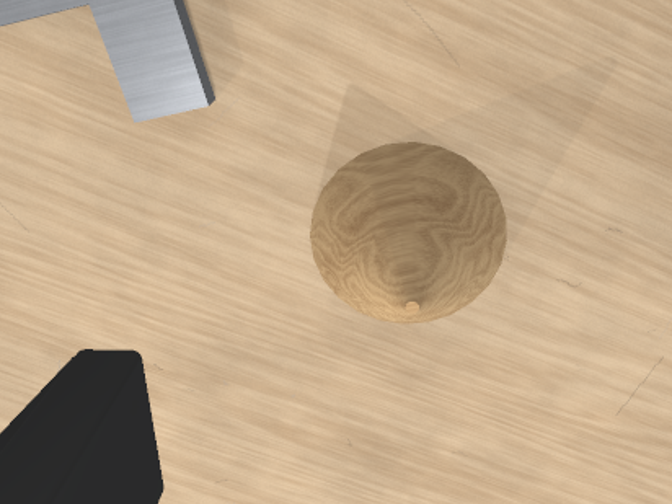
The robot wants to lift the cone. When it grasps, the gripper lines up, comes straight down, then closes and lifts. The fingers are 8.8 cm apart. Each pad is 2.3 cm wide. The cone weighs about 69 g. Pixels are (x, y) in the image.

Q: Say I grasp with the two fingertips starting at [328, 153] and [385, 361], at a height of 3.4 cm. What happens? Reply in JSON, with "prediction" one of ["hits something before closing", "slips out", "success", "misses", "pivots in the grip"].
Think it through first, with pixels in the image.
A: Way in: clear.
The fingers overlap it by 1.9 cm from their tips.
They meet a corner or a slope.
That's too steep for friction to hold.
Answer: {"prediction": "slips out"}
